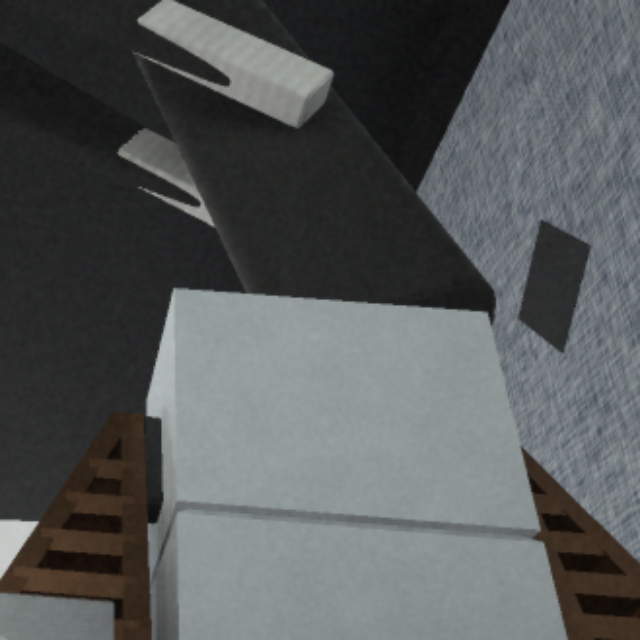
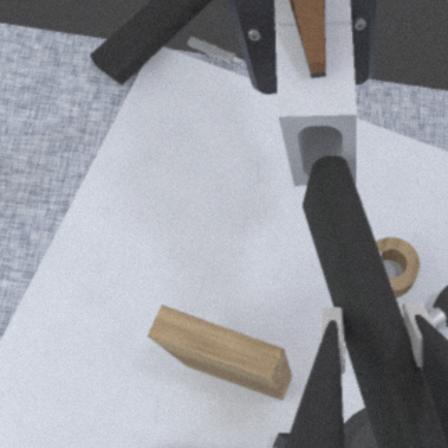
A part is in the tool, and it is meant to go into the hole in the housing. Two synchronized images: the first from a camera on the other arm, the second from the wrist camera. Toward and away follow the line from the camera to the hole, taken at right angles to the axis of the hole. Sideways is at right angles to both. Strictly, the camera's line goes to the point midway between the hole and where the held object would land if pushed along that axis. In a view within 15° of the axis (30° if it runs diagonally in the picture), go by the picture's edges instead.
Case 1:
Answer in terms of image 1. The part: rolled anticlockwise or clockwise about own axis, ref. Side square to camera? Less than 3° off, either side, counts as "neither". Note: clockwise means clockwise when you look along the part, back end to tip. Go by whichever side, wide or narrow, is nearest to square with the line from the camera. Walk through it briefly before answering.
Across its tip, its midline runs from (292, 370) to (492, 313)
Square to the camera, that would run from (301, 393) to (487, 287)
So it's rolled about 21° anticlockwise
Answer: Anticlockwise
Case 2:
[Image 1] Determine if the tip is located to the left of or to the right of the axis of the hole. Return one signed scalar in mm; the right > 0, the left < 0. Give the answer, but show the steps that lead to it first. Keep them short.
Tip at (391, 342), hole at (303, 360)
Gap along the axis ≈ 4.3 mm
Pushed straight in, it lands at (394, 365)
Its miss has a component of 89.9 px to the right
Scale that way ≈ 7.34 px/mm
Offset = 89.9 / 7.34 = 12.2 mm
Answer: 12.2
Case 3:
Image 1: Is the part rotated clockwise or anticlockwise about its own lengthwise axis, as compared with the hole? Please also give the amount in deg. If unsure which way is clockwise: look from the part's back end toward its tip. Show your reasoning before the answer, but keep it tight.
Across its tip, its midline runs from (292, 370) to (492, 313)
Matched to the hole, that would run from (294, 345) to (485, 338)
So it's rolled about 18° clockwise
Answer: 18° clockwise
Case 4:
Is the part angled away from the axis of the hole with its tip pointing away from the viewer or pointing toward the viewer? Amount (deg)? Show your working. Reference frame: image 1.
Tip at (391, 342)
50 mm back along its center line: (289, 179)
If it were straight, that would be at (353, 121)
The difference has a component of 34.4 px away from the viewer
At about 4.39 px/mm, that's 34.4 / 4.39 = 7.8 mm
Its back end leans asin(7.8 / 50) = 9° that way, so its tip points toward the viewer
Answer: 9° toward
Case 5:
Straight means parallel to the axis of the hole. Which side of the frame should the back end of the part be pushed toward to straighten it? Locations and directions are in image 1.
Right
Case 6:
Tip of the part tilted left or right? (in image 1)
Right
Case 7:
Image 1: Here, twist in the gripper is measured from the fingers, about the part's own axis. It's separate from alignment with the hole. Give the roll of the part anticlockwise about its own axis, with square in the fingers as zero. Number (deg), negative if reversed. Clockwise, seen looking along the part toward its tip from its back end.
-17
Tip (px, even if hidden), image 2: (323, 184)
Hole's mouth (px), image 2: (322, 154)
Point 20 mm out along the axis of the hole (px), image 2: (324, 205)
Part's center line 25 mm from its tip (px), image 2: (341, 237)
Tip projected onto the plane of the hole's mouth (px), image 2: (323, 174)
